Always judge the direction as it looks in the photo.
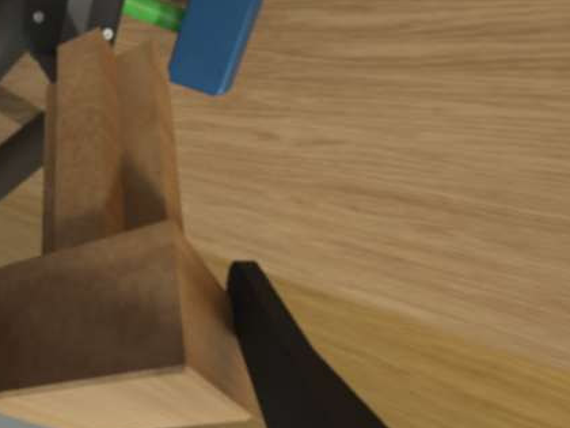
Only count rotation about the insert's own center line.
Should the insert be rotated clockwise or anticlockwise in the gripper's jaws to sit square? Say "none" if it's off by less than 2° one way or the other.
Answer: clockwise
